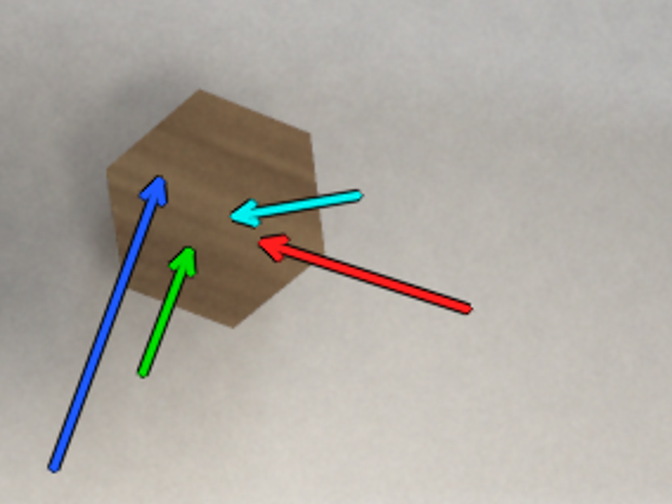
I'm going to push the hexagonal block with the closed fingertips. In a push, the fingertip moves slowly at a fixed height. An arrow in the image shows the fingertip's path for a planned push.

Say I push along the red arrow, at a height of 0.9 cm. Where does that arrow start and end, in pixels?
From (467, 309) to (263, 242)

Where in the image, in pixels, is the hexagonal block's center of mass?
(206, 218)

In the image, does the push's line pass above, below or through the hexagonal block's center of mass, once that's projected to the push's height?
Through it

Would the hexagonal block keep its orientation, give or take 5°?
Yes
